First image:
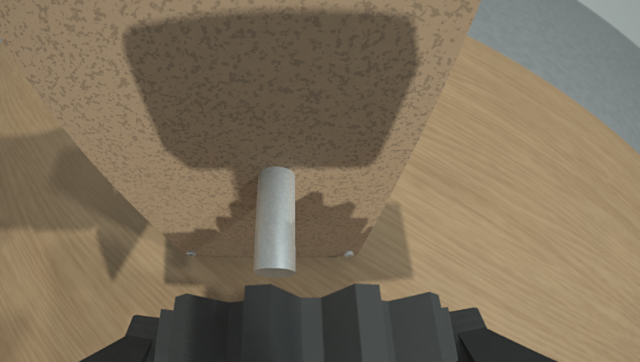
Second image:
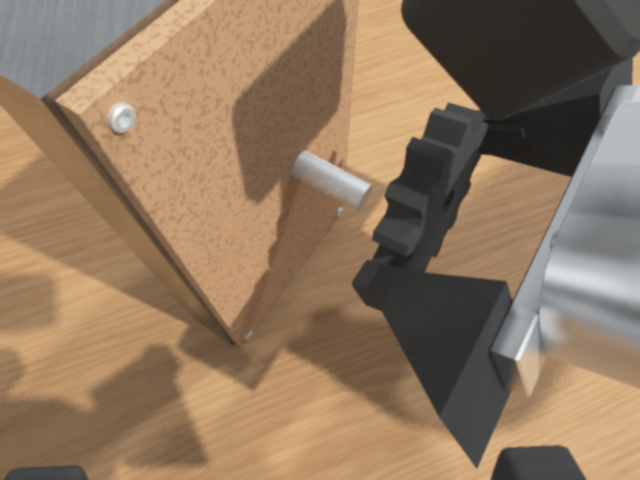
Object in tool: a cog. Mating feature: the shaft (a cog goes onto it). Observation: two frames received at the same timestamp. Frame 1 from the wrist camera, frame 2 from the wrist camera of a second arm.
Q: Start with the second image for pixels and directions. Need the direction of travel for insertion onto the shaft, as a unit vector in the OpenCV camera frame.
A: [-0.84, -0.48, 0.26]
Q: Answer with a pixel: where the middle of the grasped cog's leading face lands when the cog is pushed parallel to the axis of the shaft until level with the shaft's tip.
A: (377, 173)
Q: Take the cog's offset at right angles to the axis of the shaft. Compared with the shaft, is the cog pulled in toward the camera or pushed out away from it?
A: Pulled in
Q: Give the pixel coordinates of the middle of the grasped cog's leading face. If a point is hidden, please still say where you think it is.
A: (415, 192)
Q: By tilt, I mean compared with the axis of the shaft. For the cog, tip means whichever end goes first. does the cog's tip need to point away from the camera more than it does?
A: no
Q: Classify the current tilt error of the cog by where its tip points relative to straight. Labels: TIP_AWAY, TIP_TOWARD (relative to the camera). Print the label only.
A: TIP_AWAY
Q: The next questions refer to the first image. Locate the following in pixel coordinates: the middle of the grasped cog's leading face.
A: (305, 331)
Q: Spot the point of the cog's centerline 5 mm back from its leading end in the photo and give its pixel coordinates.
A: (305, 354)
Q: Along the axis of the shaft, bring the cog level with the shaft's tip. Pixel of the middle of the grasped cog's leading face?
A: (303, 266)
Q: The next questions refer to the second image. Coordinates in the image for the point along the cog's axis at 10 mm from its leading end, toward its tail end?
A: (445, 204)
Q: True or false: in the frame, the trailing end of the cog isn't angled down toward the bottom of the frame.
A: True
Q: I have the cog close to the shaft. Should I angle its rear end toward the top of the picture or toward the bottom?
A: Bottom
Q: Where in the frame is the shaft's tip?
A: (365, 198)
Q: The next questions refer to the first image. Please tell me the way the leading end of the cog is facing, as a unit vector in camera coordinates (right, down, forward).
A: [-0.04, -0.77, 0.63]
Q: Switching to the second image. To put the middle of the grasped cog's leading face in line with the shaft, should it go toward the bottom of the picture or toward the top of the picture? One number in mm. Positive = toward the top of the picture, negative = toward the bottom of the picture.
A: -9
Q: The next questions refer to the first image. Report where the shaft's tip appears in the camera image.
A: (274, 272)
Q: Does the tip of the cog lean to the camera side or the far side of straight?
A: It leans to the far side, by 9°.
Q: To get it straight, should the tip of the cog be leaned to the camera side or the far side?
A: Lean it 9° to the camera side.
